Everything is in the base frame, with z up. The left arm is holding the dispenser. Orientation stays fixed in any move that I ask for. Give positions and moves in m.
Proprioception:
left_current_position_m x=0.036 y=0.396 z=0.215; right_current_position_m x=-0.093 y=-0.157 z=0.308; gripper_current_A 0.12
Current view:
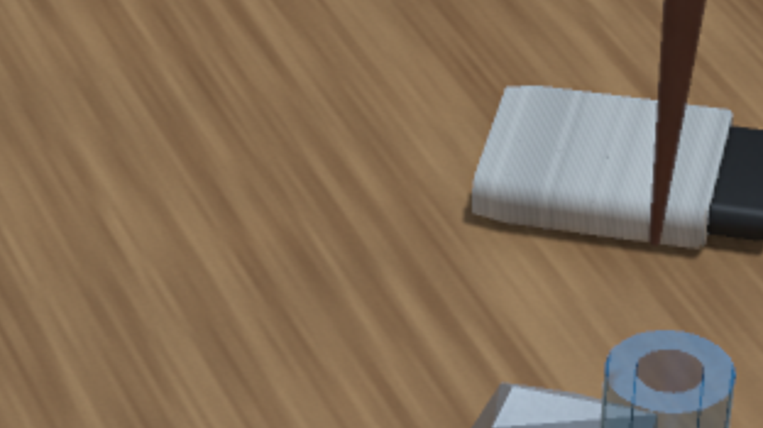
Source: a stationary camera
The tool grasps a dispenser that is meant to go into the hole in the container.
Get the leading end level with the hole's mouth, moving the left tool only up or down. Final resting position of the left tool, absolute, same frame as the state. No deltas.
x=0.036 y=0.396 z=0.201
